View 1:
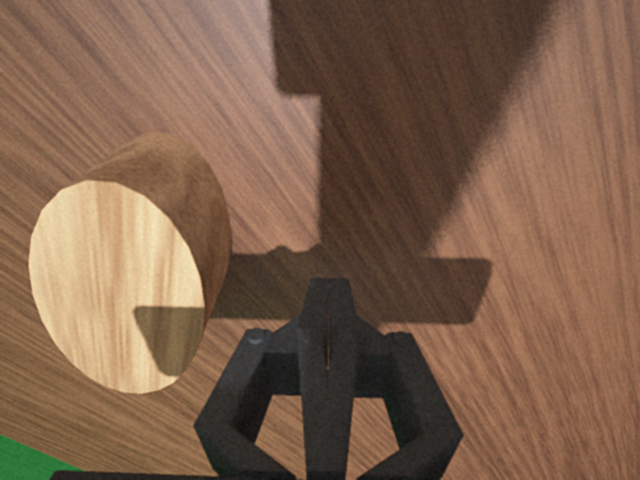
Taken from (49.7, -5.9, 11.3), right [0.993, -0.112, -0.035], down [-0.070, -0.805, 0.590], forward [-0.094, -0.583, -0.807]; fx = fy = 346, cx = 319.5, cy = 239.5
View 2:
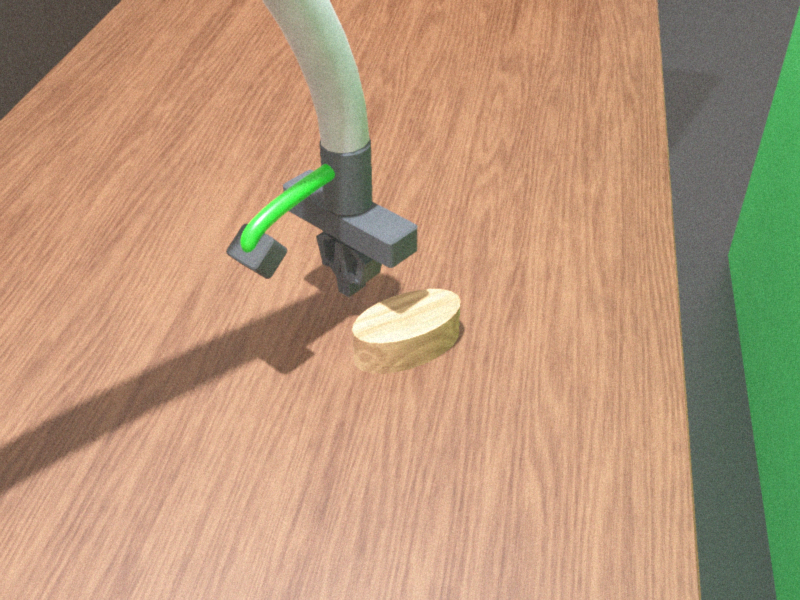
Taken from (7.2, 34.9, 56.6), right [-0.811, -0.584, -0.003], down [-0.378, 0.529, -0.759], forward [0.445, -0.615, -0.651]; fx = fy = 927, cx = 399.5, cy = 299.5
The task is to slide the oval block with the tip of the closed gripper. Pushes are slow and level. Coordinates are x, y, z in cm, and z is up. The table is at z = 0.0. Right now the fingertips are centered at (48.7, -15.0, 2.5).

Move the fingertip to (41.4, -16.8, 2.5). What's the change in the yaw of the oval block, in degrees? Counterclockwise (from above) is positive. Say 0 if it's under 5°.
-32
